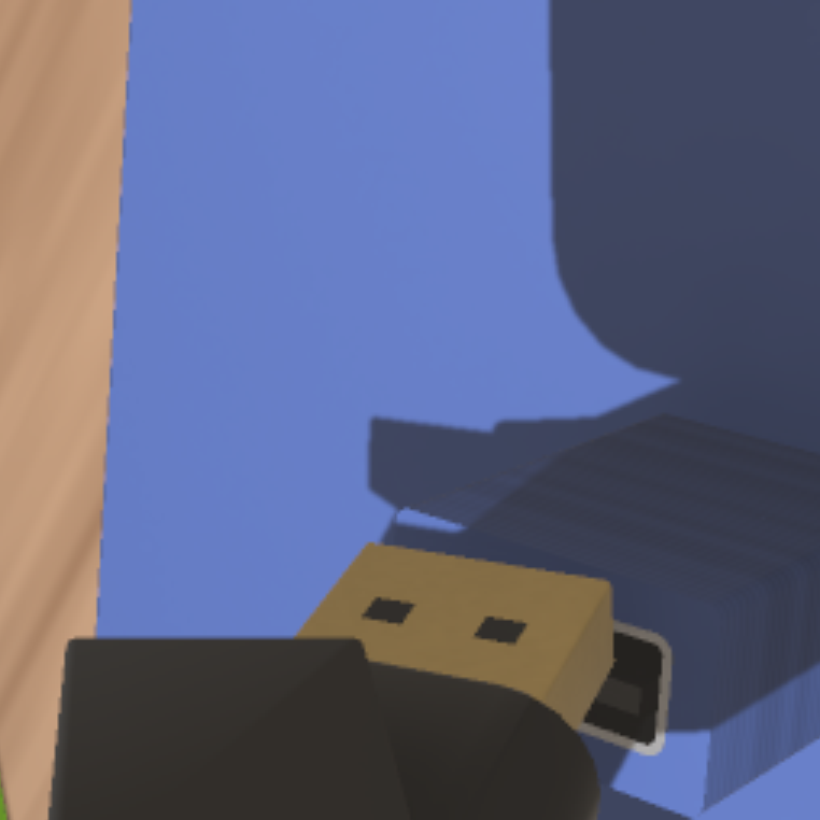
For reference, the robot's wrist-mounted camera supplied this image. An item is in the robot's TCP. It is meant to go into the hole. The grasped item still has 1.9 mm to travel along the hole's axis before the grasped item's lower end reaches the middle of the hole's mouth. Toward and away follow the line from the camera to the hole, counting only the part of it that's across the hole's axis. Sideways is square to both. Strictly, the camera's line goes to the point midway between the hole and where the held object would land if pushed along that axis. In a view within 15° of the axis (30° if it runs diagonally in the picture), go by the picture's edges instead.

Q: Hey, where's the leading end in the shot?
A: (489, 600)
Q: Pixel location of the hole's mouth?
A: (542, 656)
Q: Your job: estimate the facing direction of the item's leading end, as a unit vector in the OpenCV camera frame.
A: [0.45, -0.32, 0.84]
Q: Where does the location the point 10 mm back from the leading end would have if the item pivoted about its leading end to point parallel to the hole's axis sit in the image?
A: (362, 656)
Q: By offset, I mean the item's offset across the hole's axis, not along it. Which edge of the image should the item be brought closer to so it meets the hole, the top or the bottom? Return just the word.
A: bottom
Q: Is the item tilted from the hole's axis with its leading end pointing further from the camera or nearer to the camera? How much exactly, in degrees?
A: 4° further
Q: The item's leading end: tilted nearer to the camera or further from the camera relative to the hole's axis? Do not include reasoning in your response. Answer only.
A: Further
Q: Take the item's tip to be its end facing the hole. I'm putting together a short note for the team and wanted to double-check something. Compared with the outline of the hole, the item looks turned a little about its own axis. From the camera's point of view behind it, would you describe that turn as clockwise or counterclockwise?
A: Counterclockwise
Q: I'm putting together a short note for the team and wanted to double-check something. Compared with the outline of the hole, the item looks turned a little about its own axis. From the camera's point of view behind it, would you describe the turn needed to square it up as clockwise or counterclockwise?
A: Clockwise
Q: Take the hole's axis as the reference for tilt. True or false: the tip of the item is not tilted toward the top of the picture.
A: False
